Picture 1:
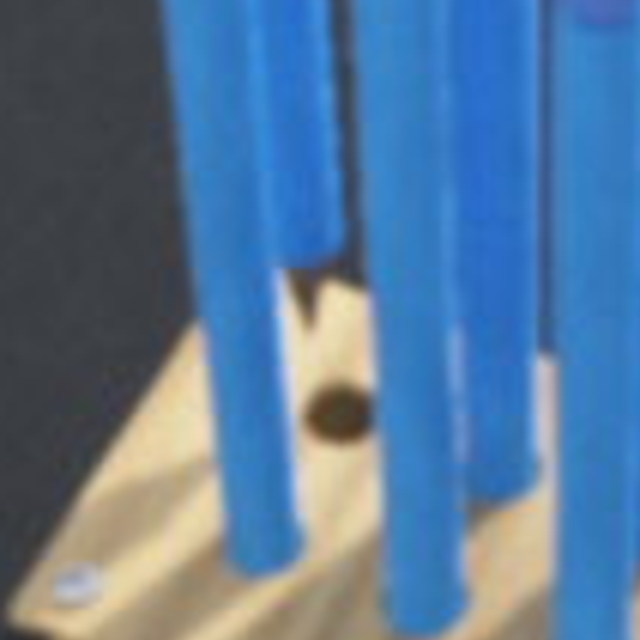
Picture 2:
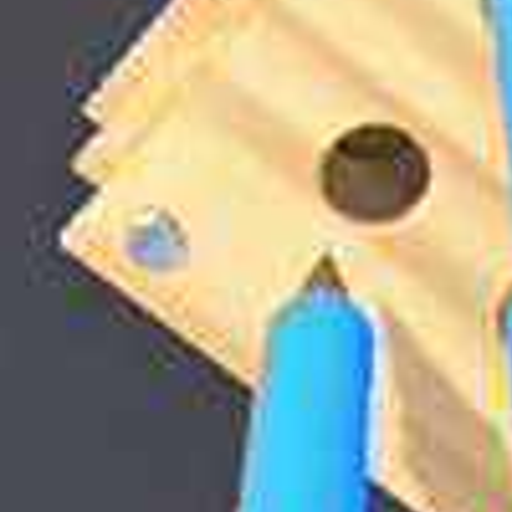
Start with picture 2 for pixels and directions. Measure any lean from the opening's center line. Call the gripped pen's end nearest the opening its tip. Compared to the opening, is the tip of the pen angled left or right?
Right.
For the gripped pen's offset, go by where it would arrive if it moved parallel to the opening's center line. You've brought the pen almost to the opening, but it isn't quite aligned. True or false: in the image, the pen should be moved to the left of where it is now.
False
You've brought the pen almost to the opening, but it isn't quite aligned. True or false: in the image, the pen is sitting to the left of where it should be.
True
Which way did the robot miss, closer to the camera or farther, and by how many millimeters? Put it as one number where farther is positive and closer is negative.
+2 mm
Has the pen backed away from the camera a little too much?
Yes
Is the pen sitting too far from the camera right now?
Yes
